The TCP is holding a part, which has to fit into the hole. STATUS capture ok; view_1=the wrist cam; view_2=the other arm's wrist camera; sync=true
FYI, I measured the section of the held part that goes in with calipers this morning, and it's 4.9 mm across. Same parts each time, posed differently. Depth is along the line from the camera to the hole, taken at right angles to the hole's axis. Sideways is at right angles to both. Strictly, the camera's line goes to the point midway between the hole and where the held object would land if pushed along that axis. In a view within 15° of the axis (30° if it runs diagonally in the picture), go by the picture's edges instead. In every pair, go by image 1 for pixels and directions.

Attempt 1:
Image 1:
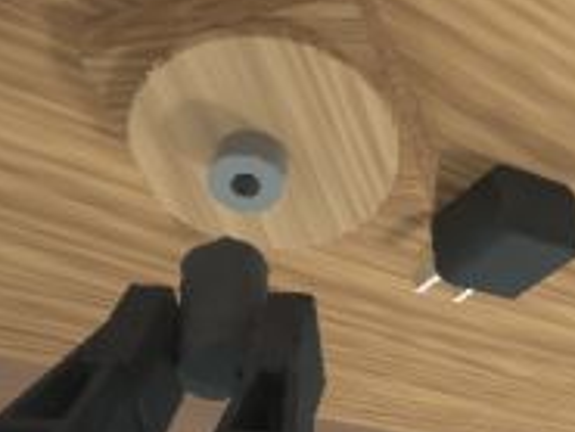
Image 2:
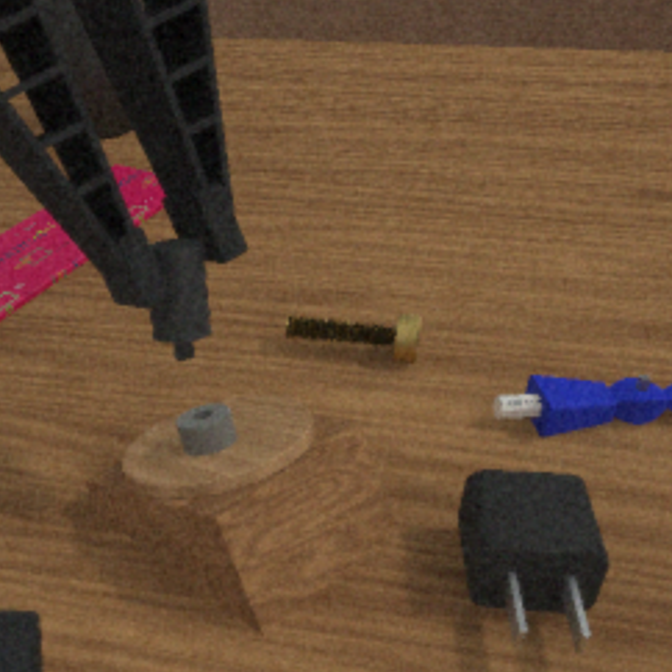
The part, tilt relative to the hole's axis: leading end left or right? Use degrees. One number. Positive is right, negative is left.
-9
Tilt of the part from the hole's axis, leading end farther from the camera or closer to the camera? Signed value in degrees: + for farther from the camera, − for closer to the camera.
0
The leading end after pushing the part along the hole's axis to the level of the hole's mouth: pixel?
(242, 189)

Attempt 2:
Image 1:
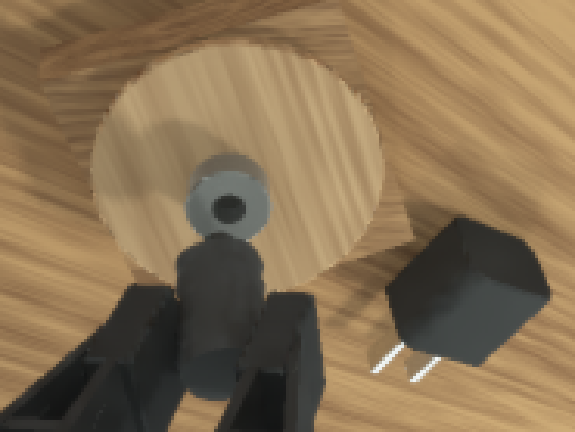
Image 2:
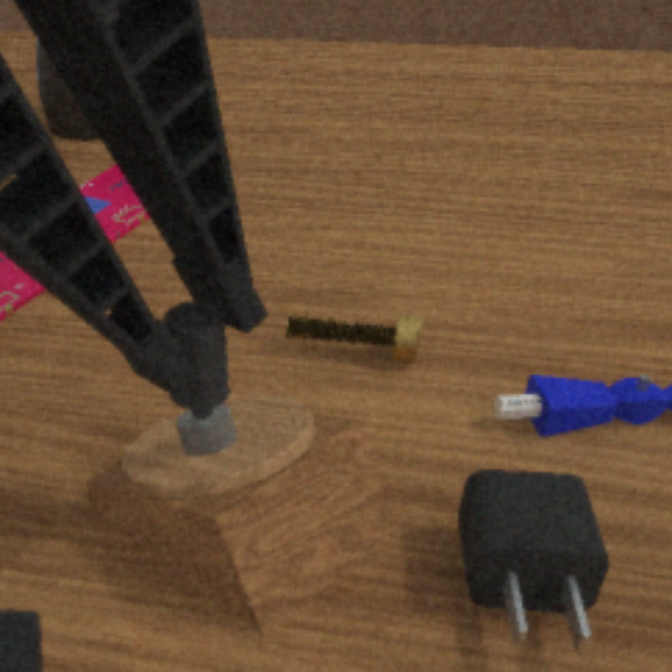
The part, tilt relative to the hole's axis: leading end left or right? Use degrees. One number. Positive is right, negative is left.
-3
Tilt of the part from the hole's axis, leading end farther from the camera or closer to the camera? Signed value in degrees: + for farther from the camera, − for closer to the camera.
-19
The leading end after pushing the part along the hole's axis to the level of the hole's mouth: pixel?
(219, 233)
